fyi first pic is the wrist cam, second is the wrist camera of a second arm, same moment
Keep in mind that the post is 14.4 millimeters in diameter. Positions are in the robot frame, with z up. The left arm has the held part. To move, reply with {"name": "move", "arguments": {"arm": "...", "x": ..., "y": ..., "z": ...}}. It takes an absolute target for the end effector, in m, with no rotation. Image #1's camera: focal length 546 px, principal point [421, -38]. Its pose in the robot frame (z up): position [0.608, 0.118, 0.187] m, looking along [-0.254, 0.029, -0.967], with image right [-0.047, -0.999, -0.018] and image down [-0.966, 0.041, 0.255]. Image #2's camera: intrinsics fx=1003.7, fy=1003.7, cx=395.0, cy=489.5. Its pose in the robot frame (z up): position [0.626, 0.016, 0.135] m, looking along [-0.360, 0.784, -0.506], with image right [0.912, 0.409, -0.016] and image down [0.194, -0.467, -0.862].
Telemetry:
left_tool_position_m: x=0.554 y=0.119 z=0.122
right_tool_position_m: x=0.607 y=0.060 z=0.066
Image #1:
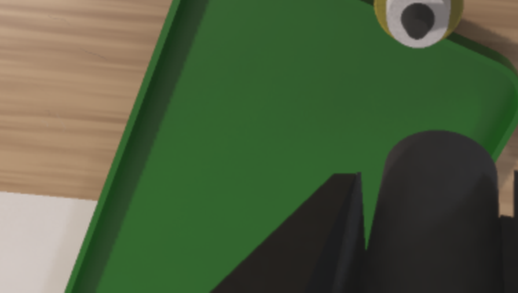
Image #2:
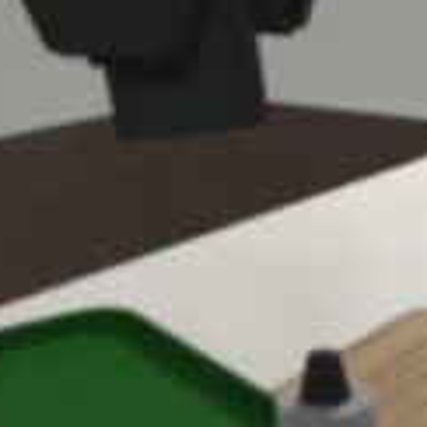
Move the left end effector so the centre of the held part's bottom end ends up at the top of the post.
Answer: {"name": "move", "arguments": {"arm": "left", "x": 0.567, "y": 0.123, "z": 0.095}}
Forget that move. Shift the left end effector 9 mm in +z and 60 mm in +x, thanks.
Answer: {"name": "move", "arguments": {"arm": "left", "x": 0.614, "y": 0.119, "z": 0.131}}
